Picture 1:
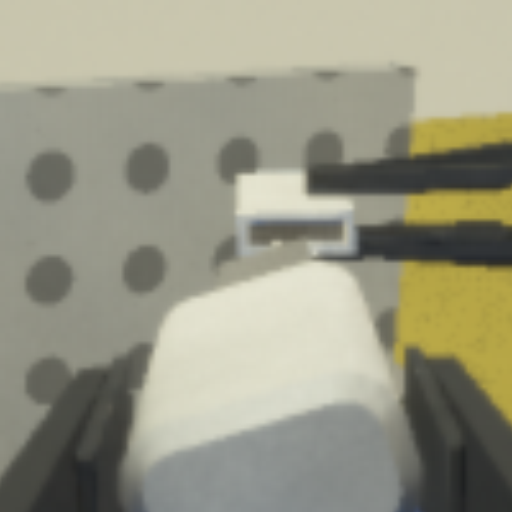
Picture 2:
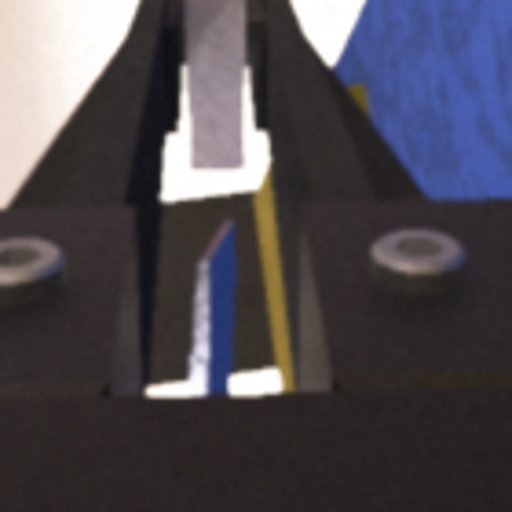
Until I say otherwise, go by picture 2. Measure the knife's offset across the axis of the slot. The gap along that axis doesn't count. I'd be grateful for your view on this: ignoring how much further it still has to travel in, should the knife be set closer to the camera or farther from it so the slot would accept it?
closer
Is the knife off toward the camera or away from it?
away
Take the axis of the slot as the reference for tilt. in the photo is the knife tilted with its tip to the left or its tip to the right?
right
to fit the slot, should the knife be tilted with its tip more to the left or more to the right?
left
